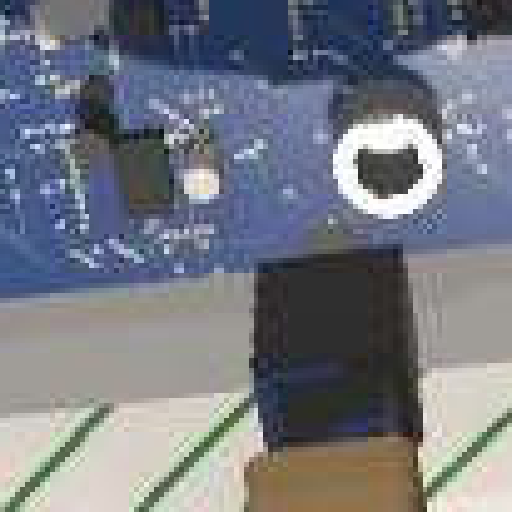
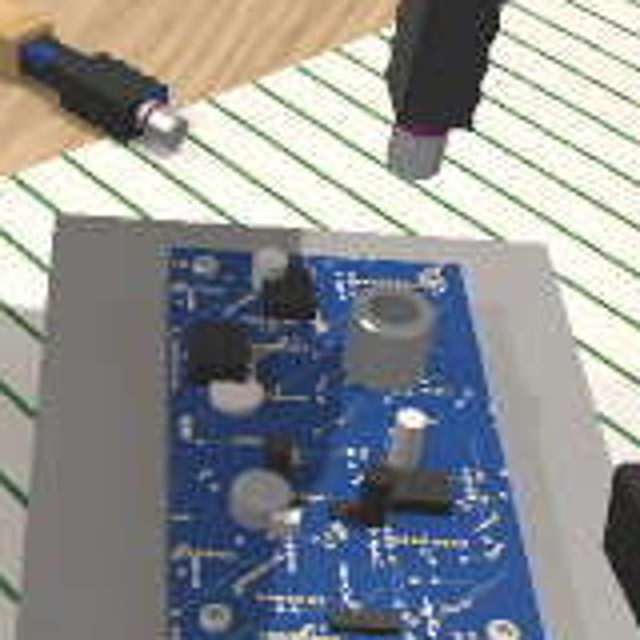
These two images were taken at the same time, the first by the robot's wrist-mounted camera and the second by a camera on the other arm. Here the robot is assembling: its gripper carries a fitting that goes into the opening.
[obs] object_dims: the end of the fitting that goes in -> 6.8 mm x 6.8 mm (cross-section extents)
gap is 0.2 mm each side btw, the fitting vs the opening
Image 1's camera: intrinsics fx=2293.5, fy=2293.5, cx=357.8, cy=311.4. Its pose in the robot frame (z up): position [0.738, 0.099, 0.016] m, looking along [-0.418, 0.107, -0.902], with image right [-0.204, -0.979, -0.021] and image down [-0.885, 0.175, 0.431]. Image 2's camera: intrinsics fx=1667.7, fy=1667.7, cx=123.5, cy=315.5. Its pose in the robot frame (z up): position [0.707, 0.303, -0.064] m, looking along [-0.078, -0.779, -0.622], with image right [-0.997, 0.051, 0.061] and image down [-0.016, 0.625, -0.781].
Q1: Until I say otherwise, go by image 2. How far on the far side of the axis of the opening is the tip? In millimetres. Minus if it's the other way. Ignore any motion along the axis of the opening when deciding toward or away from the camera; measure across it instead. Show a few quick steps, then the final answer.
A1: Image 2: tip at (412, 166), opening at (394, 308)
Image 1: tip at (335, 254), opening at (388, 166)
Let g be the gap along the axis, d the offset away from image 2's camera, and s the offset to the right in image 2
s ≈ -1.5 mm
In image 2 it looks 18.7 mm out along the axis: 0.8 g + 0.6 d = 18.7
In image 1 it looks -4.7 mm across the axis (right is positive): 1.0 d - 0.07 s = -4.7
Solving: g = 27.0 mm, d = -4.8 mm
So: -4.8

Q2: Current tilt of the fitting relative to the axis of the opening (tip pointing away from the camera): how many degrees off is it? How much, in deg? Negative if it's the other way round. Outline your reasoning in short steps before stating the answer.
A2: If it were straight, the fitting would be seen about 58° from end-on
It's seen about 60° from end-on
Its back end leans 60 - 58 = 2° further from the camera, so its tip points nearer to the camera
So: -2

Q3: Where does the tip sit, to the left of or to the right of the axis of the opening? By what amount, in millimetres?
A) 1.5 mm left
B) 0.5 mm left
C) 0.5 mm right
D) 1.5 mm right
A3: A
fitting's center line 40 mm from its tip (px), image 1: (338, 475)
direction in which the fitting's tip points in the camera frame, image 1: [-0.01, -0.46, 0.89]
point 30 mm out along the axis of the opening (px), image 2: (431, 129)
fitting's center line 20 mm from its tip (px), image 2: (444, 27)
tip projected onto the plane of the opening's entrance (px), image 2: (379, 326)
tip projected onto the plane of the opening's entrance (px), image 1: (343, 149)

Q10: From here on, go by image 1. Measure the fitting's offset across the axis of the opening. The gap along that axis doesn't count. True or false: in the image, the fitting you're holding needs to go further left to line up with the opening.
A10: False

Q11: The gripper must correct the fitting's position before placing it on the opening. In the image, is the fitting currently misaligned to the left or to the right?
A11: To the left

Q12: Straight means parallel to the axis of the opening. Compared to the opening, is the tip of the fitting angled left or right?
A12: Left.

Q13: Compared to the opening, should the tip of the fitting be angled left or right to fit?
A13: Right.
